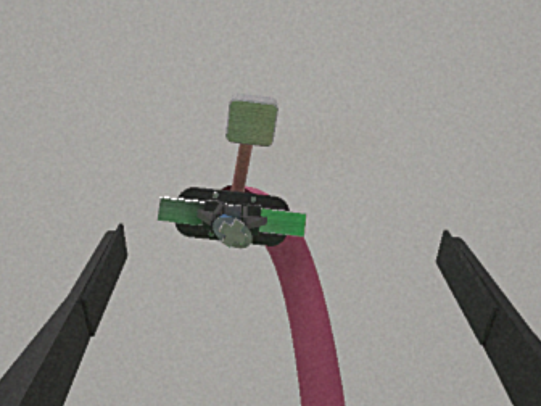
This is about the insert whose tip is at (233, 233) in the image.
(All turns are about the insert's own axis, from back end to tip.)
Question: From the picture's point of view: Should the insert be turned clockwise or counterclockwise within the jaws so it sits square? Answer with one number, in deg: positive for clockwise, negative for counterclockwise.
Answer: -25
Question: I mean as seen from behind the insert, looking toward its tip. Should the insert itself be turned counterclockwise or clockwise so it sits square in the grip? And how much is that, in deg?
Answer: 25° clockwise
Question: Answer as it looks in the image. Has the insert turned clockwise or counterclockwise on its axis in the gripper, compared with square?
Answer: clockwise
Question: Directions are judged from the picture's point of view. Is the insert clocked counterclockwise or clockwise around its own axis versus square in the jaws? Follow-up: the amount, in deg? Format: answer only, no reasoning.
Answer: 25° clockwise
